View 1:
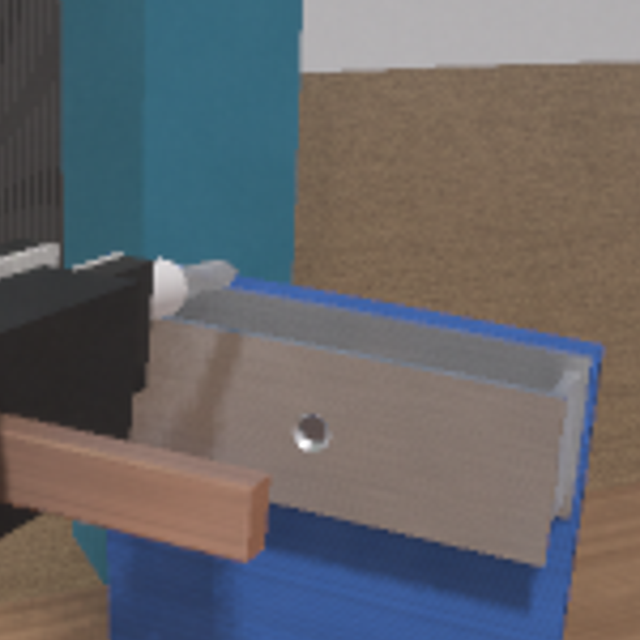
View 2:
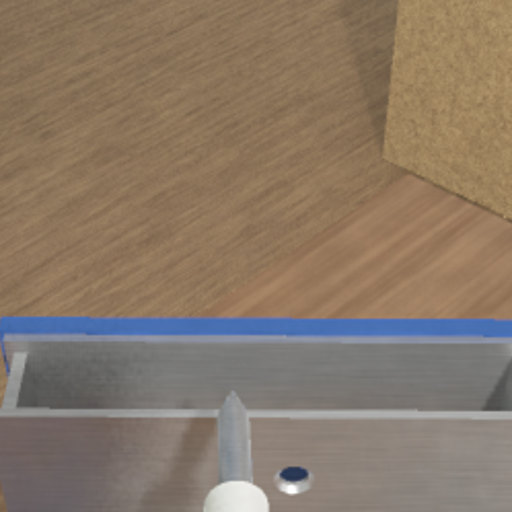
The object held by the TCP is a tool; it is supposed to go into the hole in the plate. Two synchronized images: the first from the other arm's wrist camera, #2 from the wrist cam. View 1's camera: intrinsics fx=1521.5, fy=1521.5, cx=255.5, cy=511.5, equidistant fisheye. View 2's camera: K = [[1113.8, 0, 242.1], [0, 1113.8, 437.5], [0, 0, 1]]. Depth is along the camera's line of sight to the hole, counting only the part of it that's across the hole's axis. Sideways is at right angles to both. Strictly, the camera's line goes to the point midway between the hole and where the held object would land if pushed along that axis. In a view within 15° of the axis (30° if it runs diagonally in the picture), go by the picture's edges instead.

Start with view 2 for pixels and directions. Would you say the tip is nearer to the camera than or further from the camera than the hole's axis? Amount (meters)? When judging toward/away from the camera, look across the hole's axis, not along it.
nearer, 0.0387 m

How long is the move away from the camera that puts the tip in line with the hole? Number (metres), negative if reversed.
0.0387

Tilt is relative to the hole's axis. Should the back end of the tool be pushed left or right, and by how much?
Left, 2°

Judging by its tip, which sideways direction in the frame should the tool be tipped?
Right

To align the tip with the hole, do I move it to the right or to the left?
right

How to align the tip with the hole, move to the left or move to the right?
right

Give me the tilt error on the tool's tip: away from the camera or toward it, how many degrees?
Away from the camera, 13°
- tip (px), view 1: (235, 271)
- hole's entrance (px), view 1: (311, 432)
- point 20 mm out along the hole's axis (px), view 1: (273, 469)
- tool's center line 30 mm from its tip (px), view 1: (174, 284)
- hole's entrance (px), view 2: (294, 480)
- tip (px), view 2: (232, 392)
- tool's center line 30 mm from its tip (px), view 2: (235, 485)
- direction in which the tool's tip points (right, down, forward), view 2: [-0.02, -0.55, 0.83]
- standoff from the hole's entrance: 0.0120 m
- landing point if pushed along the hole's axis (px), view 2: (233, 350)
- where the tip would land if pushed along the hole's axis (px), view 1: (260, 254)

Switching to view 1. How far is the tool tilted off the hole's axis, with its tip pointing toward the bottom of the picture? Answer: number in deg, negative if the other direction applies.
7
